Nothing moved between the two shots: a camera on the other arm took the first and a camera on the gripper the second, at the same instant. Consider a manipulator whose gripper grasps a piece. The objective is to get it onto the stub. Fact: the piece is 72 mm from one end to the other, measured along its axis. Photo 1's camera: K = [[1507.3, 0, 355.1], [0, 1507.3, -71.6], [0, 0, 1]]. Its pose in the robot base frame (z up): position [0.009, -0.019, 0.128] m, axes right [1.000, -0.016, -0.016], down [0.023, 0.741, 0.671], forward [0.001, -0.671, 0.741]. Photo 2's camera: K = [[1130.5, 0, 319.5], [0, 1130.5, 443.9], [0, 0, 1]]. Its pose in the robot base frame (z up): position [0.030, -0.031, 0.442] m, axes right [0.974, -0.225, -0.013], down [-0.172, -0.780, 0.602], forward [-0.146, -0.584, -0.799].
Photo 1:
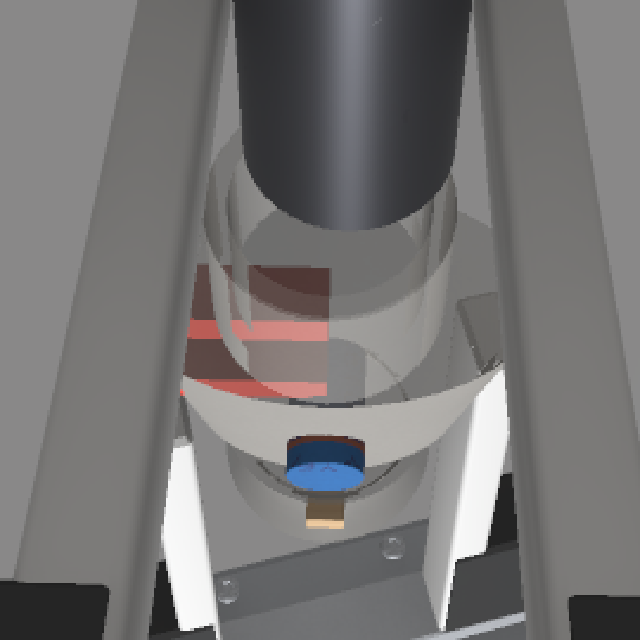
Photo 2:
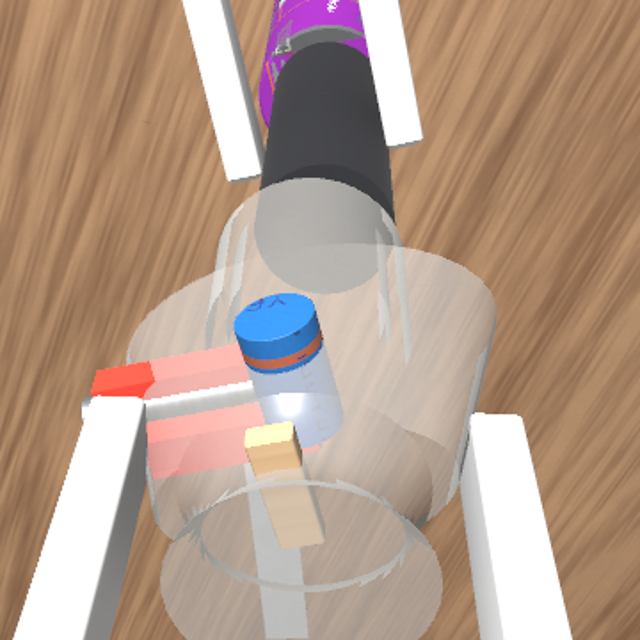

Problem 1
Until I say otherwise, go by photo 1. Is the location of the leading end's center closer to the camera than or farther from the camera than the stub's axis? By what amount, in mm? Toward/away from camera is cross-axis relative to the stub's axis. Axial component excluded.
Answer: 0.5 mm closer

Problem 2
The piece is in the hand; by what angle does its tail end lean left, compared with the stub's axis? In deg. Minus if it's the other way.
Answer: 0

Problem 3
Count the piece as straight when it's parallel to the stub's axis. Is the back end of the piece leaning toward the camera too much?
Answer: No

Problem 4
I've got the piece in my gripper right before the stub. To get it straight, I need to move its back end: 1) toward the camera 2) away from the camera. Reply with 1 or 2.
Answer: 1

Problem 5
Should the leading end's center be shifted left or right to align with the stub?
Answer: right

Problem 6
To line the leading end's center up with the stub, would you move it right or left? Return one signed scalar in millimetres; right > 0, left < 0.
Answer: +2.1

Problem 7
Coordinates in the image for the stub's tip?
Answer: [349, 138]

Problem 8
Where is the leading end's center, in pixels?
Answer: [330, 200]

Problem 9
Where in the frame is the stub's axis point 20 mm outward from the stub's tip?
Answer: [347, 234]

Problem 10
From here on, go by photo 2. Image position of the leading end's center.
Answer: [310, 263]

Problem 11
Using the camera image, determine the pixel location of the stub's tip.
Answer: [324, 231]

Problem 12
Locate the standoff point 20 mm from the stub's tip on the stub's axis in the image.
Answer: [323, 288]

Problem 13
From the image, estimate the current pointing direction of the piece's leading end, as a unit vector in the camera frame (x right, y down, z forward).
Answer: [0.01, -0.63, 0.78]

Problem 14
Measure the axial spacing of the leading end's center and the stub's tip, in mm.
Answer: 11.8

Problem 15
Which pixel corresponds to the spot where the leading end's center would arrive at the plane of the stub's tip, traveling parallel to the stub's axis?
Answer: [312, 231]

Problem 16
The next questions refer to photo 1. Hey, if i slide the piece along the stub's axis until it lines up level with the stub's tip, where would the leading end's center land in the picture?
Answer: [330, 142]
